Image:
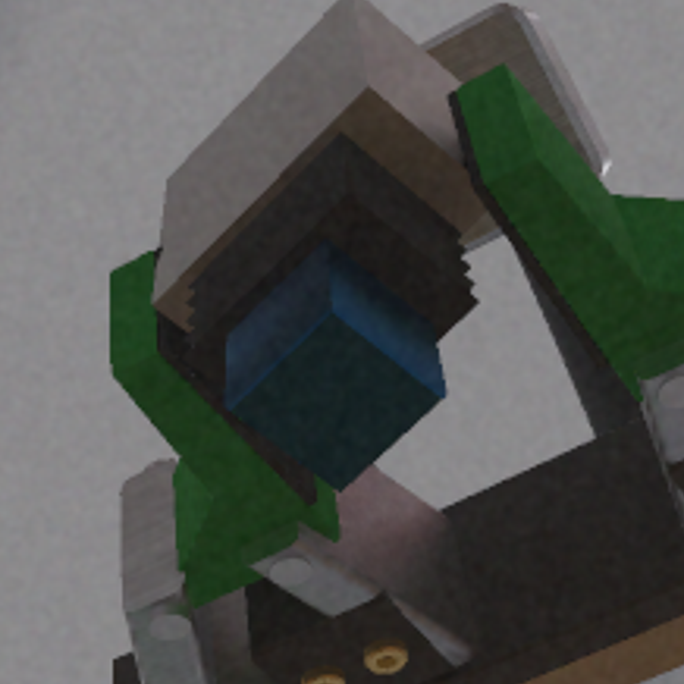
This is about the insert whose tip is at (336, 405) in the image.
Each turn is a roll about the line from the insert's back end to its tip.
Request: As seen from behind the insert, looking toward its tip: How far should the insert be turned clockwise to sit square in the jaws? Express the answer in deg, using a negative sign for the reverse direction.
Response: -16
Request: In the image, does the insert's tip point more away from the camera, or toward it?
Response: toward
